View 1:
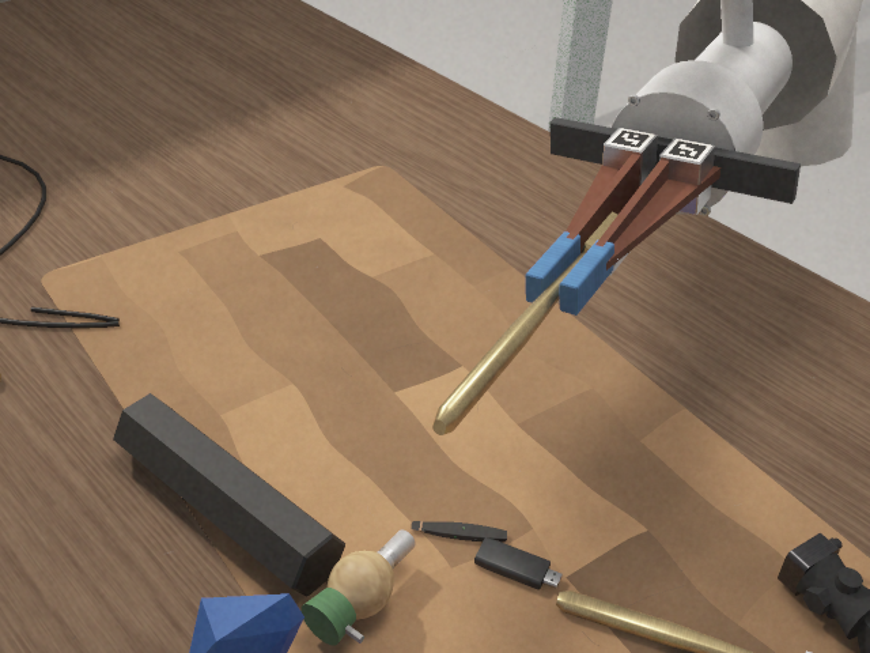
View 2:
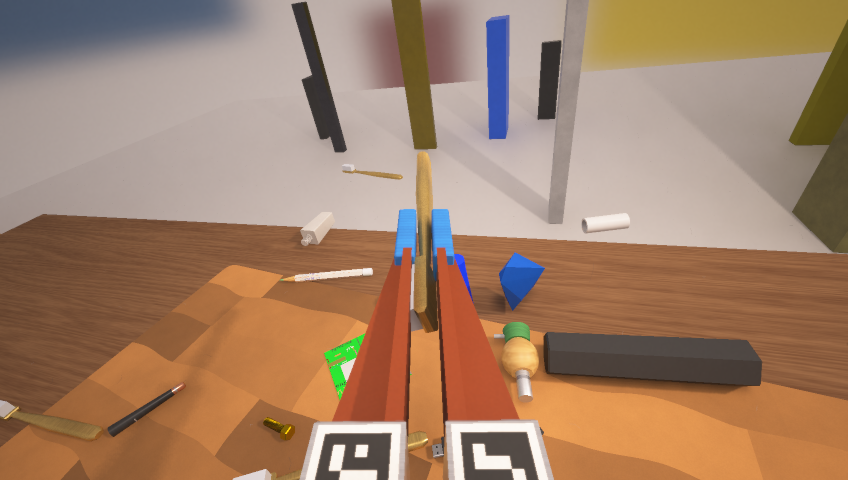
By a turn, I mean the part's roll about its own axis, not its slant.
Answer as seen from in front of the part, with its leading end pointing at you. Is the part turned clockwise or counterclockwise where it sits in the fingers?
clockwise
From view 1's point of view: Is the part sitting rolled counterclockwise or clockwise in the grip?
clockwise
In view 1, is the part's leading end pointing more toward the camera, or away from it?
toward
